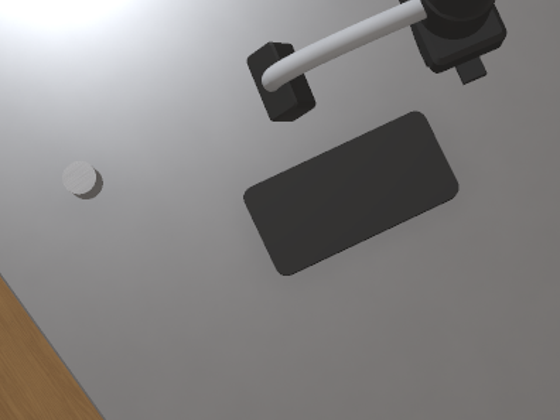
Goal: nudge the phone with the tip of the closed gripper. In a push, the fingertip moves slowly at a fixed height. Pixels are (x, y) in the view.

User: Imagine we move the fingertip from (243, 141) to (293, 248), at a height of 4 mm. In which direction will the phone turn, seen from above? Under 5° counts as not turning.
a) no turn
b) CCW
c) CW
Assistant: b
